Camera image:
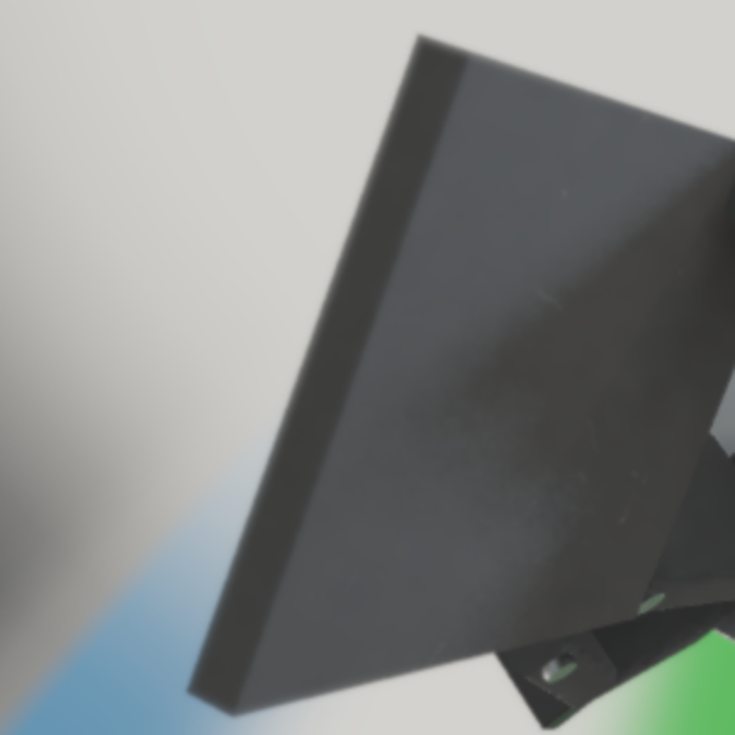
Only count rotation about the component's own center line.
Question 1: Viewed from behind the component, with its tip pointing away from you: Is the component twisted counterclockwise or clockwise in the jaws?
clockwise
